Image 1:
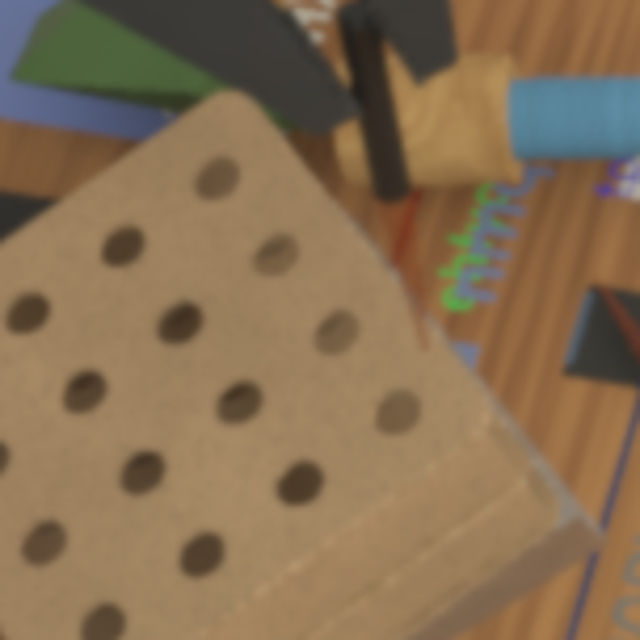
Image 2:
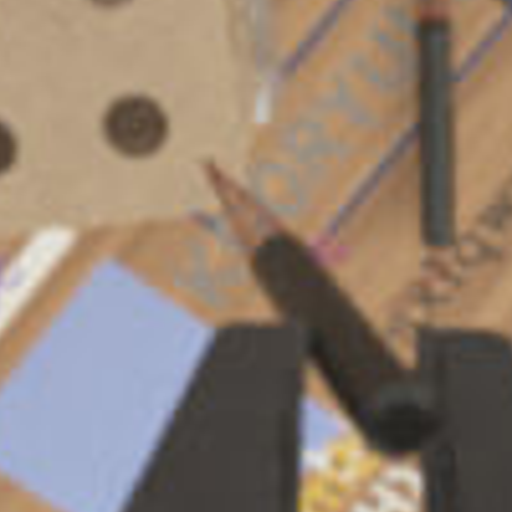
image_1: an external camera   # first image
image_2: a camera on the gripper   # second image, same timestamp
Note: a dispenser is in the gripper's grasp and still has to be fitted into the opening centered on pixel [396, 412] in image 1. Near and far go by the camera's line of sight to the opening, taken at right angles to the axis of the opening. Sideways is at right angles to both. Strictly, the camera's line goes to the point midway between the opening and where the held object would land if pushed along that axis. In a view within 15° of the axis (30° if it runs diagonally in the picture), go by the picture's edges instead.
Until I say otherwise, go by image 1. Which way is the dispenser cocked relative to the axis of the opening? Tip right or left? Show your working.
Tip at (425, 349)
50 mm back along its center line: (383, 145)
If it were straight, that would be at (311, 196)
The difference has a component of 88.3 px right
At about 6.78 px/mm, that's 88.3 / 6.78 = 13.0 mm
Its rear end leans asin(13.0 / 50) = 15° that way, so its tip points left
Answer: Left

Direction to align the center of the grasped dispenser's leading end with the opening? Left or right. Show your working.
Tip at (425, 349), opening at (396, 412)
Gap along the axis ≈ 13.0 mm
Pushed straight in, it lands at (451, 384)
Its miss has a component of 60.5 px right
Scale that way ≈ 6.04 px/mm
Offset = 60.5 / 6.04 = 10.0 mm
Answer: Left

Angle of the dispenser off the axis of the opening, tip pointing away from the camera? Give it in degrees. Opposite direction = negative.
-2
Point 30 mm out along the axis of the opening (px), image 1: (330, 329)
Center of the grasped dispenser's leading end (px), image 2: (206, 162)
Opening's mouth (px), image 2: (135, 127)
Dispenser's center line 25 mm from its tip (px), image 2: (248, 219)
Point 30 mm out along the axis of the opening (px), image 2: (101, 205)
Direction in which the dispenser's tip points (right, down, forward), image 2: [-0.21, -0.26, 0.94]
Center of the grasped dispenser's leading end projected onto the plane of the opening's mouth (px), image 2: (214, 131)
